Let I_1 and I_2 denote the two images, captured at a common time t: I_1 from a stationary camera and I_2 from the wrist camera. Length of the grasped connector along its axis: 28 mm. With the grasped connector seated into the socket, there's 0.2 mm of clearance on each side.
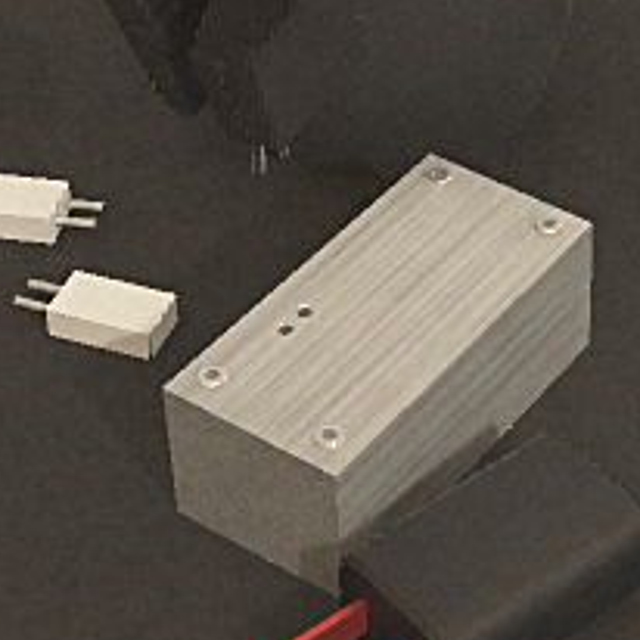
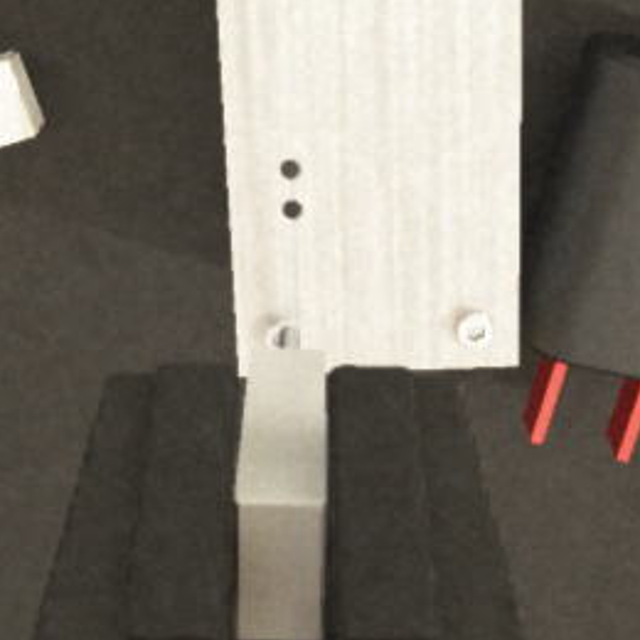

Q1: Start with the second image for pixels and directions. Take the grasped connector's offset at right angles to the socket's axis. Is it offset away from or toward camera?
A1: Away
